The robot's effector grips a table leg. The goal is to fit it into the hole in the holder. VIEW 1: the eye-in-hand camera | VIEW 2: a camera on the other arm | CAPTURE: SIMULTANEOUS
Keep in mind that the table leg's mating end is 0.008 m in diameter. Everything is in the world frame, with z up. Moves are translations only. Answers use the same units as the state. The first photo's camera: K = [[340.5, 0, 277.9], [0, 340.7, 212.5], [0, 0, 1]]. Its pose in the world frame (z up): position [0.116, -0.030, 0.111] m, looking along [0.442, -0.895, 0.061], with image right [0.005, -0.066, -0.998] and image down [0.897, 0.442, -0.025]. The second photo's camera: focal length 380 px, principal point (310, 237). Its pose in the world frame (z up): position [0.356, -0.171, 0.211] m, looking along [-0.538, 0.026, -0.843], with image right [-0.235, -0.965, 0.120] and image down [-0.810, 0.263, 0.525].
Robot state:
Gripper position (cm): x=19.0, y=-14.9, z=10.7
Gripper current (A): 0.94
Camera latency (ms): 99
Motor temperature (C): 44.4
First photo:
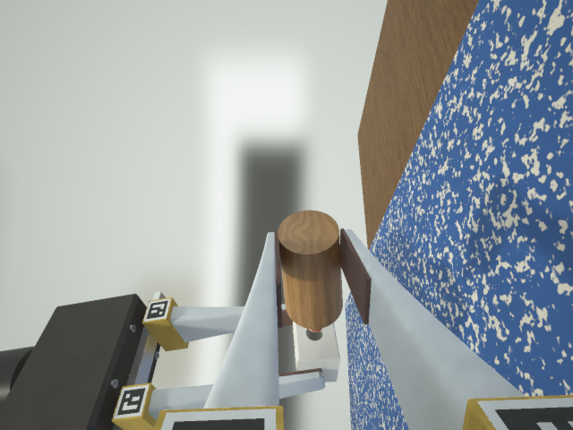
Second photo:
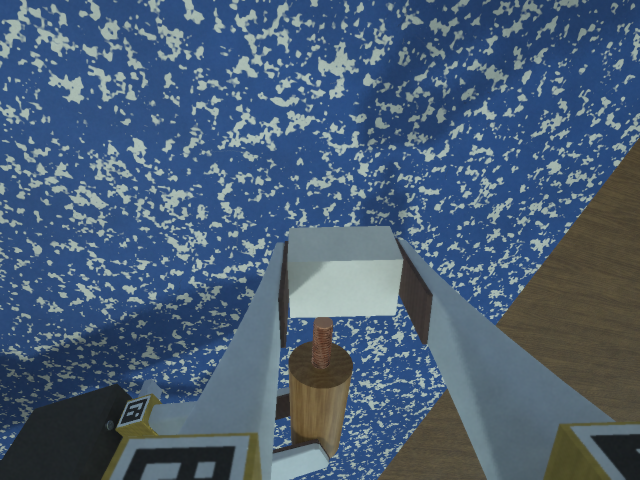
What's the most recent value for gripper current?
0.94 A
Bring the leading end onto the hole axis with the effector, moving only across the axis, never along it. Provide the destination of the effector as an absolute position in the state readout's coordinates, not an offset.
x=18.9, y=-15.2, z=10.7
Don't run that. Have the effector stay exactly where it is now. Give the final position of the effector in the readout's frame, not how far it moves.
x=19.0, y=-14.9, z=10.7
